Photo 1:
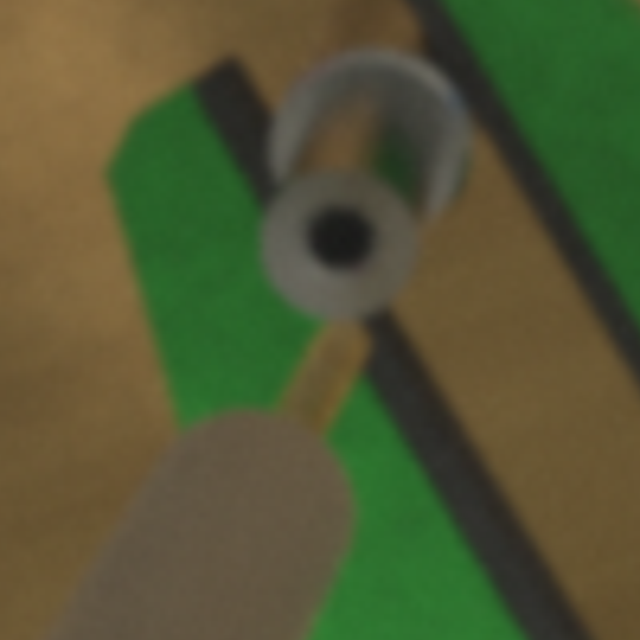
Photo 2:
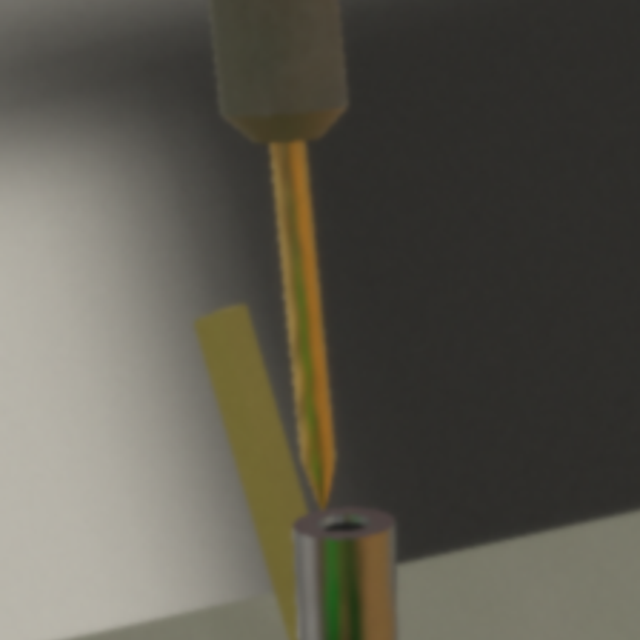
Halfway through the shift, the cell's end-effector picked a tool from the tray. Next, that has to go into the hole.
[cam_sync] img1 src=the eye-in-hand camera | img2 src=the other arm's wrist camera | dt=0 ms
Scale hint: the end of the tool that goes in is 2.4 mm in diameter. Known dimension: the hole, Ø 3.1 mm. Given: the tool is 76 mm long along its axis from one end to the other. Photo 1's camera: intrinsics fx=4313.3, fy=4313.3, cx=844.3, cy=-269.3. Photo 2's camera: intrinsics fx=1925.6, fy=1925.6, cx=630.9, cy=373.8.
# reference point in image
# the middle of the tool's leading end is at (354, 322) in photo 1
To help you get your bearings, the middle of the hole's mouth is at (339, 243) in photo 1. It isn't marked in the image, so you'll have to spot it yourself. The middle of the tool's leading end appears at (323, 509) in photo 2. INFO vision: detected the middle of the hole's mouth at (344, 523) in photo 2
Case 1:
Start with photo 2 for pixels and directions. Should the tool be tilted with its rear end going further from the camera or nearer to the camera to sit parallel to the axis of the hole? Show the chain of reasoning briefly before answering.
Tip at (323, 509)
30 mm back along its center line: (281, 75)
If it were straight, that would be at (305, 76)
The difference has a component of 1.7 px further from the camera
At about 1.35 px/mm, that's 1.7 / 1.35 = 1.3 mm
Its rear end leans asin(1.3 / 30) = 2° that way, so its tip points nearer to the camera
Answer: Nearer

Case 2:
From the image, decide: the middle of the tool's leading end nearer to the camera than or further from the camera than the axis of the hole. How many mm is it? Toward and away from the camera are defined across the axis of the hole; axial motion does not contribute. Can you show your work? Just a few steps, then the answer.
Photo 2: tip at (323, 509), hole at (344, 523)
Photo 1: tip at (354, 322), hole at (339, 243)
Let g be the gap along the axis, d the offset away from photo 2's camera, and s the offset to the right in photo 2
s ≈ -1.4 mm
In photo 2 it looks 1.0 mm out along the axis: 0.95 g + 0.31 d = 1.0
In photo 1 it looks 1.9 mm across the axis (right is positive): -0.86 d + 0.51 s = 1.9
Solving: g = 2.0 mm, d = -3.0 mm
Answer: 3.0 mm nearer
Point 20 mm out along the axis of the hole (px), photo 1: (297, 363)
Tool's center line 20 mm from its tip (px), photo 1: (282, 453)
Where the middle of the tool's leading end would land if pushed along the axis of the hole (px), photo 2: (324, 537)
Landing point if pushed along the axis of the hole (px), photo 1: (358, 310)
